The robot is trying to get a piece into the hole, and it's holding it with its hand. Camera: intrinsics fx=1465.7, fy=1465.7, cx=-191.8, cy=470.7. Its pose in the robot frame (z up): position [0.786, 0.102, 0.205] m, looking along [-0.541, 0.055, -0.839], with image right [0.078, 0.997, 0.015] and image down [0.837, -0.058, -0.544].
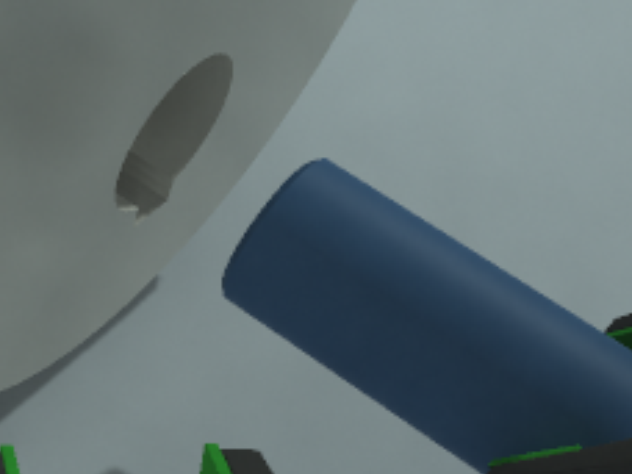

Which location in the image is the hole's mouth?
(174, 134)
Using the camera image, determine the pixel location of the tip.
(268, 225)
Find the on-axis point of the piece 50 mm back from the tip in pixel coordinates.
(568, 422)
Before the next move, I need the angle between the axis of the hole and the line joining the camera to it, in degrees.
71 degrees
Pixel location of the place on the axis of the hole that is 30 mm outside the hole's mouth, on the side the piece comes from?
(338, 243)
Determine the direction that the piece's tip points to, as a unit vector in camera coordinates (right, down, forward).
[-0.72, -0.60, 0.34]
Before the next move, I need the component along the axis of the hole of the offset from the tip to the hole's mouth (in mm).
19.3 mm
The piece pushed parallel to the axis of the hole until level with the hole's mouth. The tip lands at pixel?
(167, 157)
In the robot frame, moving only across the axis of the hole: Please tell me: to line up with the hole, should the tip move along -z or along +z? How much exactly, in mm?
+z, 4.8 mm
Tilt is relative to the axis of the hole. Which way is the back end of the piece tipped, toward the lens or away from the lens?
Away from the lens
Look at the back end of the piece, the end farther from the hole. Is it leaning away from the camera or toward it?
Away
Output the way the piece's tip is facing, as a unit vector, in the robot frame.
[-0.74, -0.67, 0.03]
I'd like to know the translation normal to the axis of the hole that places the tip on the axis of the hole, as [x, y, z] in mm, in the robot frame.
[0.0, 0.0, 4.8]
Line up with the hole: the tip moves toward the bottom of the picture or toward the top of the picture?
Up
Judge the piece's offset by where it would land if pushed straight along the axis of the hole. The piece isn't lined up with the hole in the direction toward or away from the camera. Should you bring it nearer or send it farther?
Nearer
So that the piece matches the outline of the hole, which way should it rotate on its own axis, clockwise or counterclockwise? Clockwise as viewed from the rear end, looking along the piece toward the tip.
Clockwise
